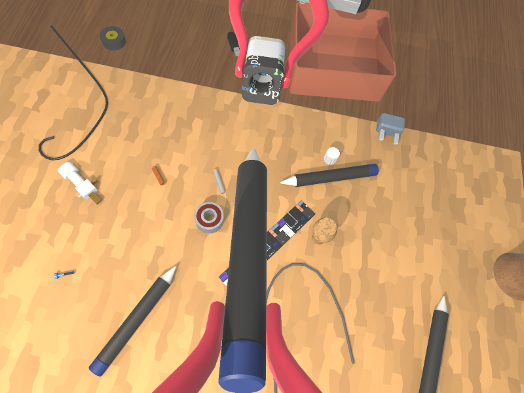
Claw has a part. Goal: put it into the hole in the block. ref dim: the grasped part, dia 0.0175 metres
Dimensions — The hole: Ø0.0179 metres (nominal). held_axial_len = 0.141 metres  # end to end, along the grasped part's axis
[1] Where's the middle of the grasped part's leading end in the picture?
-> (253, 149)
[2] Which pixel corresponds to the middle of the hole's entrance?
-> (261, 84)
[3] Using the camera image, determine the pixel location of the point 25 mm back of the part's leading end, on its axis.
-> (252, 175)
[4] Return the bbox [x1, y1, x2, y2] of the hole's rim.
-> [250, 73, 273, 93]
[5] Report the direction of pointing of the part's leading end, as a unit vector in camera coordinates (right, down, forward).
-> [0.02, -0.71, 0.71]
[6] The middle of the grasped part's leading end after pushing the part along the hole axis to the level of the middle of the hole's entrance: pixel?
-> (261, 79)
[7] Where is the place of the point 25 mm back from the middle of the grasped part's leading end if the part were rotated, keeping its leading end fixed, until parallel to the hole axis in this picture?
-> (249, 180)
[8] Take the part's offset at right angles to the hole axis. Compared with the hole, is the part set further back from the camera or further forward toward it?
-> Further forward
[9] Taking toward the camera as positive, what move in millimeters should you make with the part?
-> -3.7 mm
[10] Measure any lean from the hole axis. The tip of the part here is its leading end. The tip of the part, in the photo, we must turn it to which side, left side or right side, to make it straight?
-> right
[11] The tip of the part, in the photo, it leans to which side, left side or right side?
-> left
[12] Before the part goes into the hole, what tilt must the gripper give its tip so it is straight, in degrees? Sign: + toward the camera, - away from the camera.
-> +9°
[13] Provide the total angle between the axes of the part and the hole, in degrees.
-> 10
